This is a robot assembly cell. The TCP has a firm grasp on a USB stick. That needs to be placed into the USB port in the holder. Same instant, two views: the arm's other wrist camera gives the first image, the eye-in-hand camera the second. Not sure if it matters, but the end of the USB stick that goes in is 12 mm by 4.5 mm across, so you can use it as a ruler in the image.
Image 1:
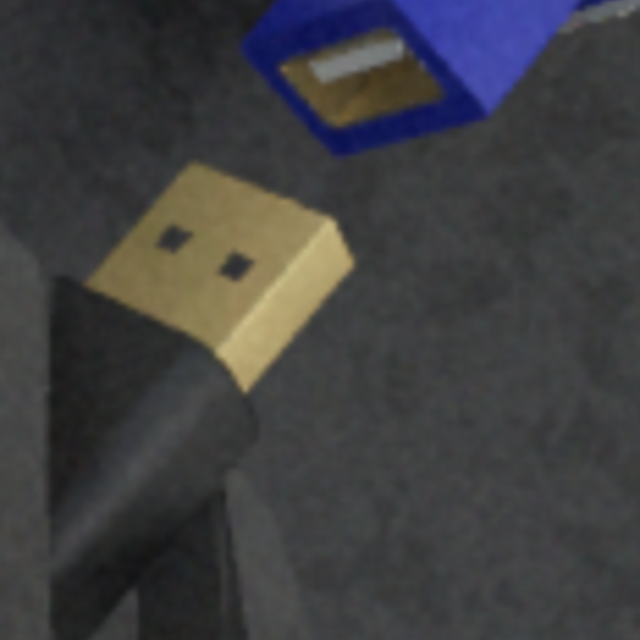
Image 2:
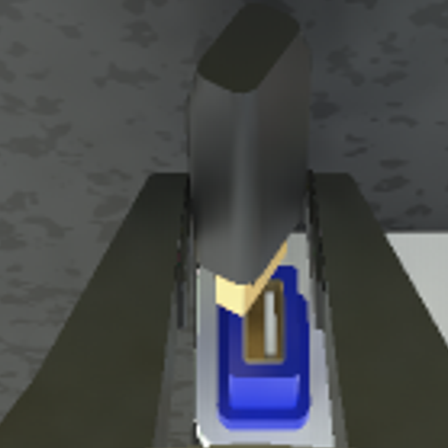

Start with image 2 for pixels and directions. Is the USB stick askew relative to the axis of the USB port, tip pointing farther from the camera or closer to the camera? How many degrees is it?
Closer, 5°
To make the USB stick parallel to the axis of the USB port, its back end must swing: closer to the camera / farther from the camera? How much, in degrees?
Closer, 5°
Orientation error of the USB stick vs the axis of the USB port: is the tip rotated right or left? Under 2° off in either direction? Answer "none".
none
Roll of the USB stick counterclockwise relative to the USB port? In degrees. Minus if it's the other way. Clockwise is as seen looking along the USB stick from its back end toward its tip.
-31
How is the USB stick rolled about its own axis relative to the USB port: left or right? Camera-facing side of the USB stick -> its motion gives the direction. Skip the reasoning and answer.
Left
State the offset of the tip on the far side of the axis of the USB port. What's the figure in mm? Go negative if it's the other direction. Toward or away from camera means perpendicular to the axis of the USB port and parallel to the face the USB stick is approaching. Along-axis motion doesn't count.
2.3
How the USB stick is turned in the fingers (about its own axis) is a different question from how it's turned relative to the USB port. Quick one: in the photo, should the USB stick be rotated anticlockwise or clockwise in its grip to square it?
It should be rotated anticlockwise in its grip.
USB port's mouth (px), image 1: (359, 80)
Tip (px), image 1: (273, 210)
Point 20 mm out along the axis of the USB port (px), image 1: (172, 308)
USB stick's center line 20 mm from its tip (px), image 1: (70, 446)
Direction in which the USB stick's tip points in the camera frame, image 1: [0.62, -0.73, 0.28]
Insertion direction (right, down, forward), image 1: [0.59, -0.72, 0.36]
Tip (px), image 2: (251, 278)
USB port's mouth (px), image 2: (264, 320)
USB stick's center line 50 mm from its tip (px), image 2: (248, 47)
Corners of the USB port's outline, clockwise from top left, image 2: (246, 281), (281, 281), (282, 360), (246, 360)
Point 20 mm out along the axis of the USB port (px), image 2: (265, 259)
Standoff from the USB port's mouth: 9.3 mm
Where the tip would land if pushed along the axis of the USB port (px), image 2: (251, 305)
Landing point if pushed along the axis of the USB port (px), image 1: (357, 107)
